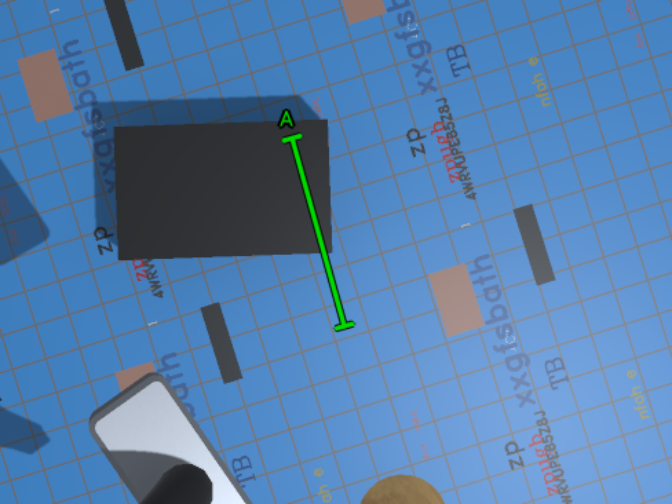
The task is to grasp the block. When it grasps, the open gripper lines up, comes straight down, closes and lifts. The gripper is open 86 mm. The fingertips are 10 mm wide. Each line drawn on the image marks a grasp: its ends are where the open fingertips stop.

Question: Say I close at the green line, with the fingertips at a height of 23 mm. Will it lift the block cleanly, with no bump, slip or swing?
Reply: No.
